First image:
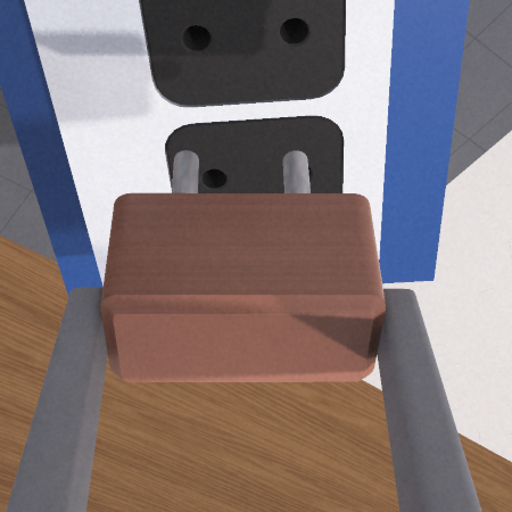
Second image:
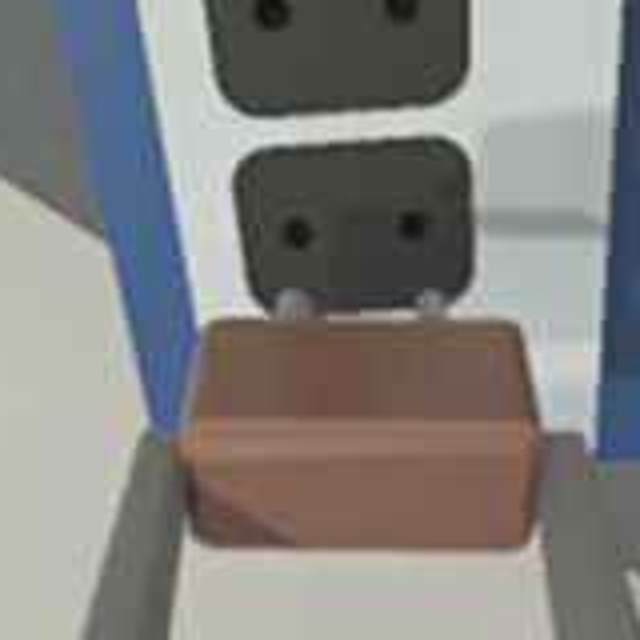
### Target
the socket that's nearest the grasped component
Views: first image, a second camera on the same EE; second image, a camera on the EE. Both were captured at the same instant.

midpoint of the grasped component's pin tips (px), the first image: (240, 158)
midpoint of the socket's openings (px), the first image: (245, 35)
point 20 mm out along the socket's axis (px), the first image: (246, 95)
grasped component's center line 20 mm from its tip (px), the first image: (241, 237)
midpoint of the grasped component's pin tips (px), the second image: (362, 302)
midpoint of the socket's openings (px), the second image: (356, 231)
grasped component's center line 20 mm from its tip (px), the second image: (362, 381)
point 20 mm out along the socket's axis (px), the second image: (355, 291)
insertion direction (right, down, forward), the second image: [0.00, -0.62, 0.78]
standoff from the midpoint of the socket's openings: 31.7 mm
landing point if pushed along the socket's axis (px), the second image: (363, 203)
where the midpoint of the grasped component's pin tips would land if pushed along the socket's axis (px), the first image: (239, 58)

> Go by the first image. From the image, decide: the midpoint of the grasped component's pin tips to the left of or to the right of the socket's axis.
left

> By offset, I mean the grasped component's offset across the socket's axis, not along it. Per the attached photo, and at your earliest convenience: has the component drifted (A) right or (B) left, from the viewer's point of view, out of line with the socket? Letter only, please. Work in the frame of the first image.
B

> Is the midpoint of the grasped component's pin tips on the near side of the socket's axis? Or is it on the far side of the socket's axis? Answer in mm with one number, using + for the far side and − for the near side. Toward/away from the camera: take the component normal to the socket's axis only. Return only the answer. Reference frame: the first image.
4.8

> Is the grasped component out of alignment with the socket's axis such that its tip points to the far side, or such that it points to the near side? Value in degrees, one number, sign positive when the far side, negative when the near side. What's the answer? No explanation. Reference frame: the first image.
0

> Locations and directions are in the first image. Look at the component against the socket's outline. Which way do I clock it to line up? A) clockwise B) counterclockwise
B

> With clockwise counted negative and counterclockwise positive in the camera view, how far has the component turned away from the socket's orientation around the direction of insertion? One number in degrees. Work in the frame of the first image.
-5°
